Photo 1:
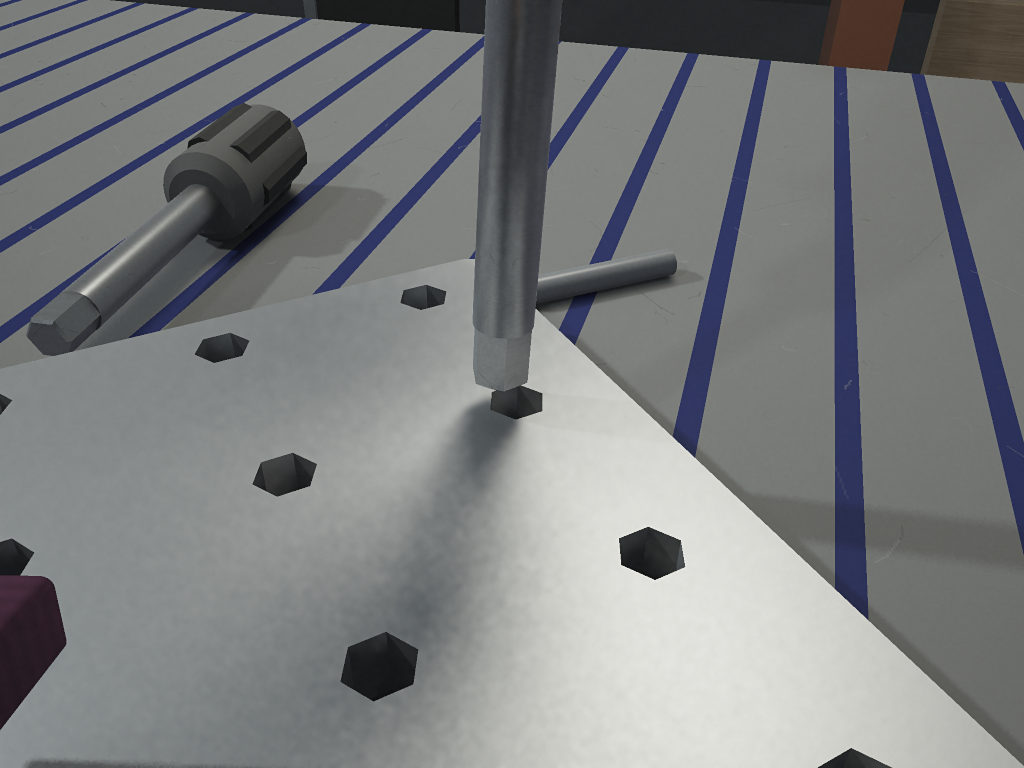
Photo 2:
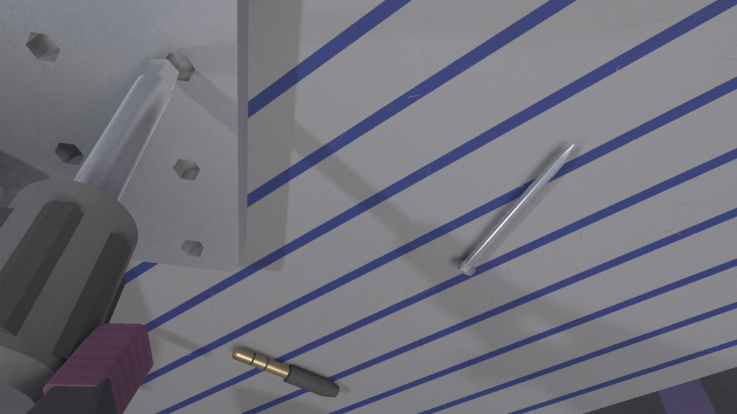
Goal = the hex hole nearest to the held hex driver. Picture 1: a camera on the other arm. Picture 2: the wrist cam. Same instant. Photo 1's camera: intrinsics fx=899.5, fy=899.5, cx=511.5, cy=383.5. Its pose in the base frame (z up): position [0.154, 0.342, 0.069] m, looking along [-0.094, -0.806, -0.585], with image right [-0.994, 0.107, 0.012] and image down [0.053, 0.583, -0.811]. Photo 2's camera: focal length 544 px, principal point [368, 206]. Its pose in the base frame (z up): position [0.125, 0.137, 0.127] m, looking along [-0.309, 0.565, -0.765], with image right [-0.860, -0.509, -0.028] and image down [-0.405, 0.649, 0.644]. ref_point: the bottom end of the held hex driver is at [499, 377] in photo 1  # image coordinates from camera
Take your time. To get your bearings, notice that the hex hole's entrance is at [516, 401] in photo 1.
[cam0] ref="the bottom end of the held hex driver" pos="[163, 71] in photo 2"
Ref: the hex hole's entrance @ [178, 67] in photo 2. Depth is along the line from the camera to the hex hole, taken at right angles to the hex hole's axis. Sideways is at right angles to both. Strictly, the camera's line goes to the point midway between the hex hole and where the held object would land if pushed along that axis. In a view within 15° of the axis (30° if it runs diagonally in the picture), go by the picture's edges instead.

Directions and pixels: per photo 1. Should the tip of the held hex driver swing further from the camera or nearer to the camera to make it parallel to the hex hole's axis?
Further

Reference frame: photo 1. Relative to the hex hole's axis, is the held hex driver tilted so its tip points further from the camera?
No

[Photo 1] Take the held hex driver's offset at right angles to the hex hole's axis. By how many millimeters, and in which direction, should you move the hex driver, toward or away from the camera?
1 mm away from the camera

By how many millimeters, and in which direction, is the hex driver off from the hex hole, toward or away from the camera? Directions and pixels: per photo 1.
1 mm toward the camera

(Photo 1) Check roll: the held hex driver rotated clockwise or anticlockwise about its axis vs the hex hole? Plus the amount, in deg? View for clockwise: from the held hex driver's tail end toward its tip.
Anticlockwise, 9.2°

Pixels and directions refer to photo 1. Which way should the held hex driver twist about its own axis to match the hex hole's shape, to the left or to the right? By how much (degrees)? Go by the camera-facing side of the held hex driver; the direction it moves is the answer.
Left, 9.2°

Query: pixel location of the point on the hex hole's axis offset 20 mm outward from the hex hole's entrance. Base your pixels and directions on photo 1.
[518, 293]

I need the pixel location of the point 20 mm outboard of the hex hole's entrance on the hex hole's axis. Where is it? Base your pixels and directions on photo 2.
[156, 101]

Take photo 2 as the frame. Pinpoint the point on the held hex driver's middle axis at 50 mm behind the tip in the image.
[101, 181]

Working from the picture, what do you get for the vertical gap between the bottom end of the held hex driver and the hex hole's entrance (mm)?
5 mm

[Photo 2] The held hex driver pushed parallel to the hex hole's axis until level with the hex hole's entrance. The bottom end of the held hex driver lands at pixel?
[168, 63]

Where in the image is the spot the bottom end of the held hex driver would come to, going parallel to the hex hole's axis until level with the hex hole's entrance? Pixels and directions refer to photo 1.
[499, 403]
